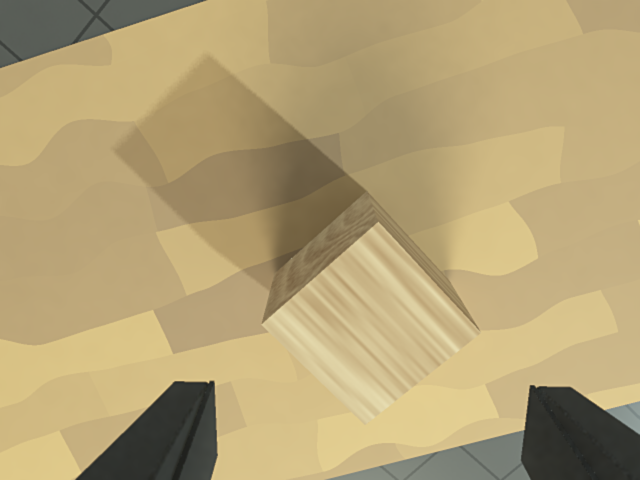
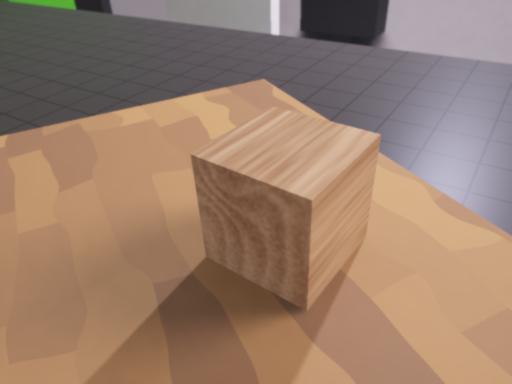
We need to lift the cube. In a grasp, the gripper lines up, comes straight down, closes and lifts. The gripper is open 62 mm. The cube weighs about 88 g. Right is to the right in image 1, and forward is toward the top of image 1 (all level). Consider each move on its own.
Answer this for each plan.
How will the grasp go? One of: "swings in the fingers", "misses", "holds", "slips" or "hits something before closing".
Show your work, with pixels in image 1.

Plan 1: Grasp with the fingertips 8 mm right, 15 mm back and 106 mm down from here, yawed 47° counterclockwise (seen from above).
Open fingertips: (315, 351) and (429, 242)
Their height above the table: 25 mm
Way in: clear.
The fingers overlap it by 27 mm from their tips.
Width at the pads: 52 mm
Once gripped, the pads press on it head-on.
Weight: about 88 g
Center of mass: (366, 300), 1 mm horizontally from the middle of where it's gripped
The pads can hold that.
Answer: holds

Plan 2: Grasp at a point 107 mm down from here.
Open fingertips: (267, 258) and (431, 260)
Their height above the table: 24 mm
Way in: a finger hits the cube at (446, 294).
Answer: hits something before closing

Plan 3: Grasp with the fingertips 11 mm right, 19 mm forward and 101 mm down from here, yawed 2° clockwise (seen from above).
Open fingertips: (293, 211) and (465, 220)
Their height above the table: 30 mm
Way in: clear.
The fingers overlap it by 23 mm from their tips.
They meet a corner or a slope.
That's too steep for friction to hold.
Answer: slips

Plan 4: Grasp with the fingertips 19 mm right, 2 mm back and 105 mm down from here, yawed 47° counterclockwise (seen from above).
Open fingertips: (343, 322) and (461, 209)
Their height above the table: 26 mm
Way in: a finger hits the cube at (361, 370).
Answer: hits something before closing

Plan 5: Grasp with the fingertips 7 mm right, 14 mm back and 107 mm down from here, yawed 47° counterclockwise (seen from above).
Open fingertips: (310, 349) and (423, 239)
Their height above the table: 24 mm
Way in: clear.
The fingers overlap it by 28 mm from their tips.
Width at the pads: 53 mm
Once gripped, the pads press on it head-on.
Weight: about 88 g
Center of mass: (366, 300), 1 mm horizontally from the middle of where it's gripped
The pads can hold that.
Answer: holds

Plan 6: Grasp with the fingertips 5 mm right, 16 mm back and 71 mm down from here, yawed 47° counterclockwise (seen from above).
Open fingertips: (302, 402) and (437, 276)
Their height above the table: 60 mm
Way in: clear.
Between the pads: nothing. They close 8 mm short of it.
Answer: misses

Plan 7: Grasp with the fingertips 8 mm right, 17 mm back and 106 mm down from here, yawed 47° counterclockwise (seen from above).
Open fingertips: (314, 356) and (427, 246)
Their height above the table: 25 mm
Way in: clear.
The fingers overlap it by 28 mm from their tips.
Width at the pads: 53 mm
Once gripped, the pads press on it head-on.
Weight: about 88 g
Center of mass: (366, 300), 2 mm horizontally from the middle of where it's gripped
The pads can hold that.
Answer: holds

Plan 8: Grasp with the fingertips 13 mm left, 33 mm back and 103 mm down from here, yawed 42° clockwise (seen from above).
Open fingertips: (255, 294) and (374, 393)
Their height above the table: 28 mm
Way in: clear.
The fingers overlap it by 24 mm from their tips.
Width at the pads: 52 mm
Once gripped, the pads press on it head-on.
Weight: about 88 g
Center of mass: (366, 300), 25 mm horizontally from the middle of where it's gripped
The pads can hold that.
Answer: holds
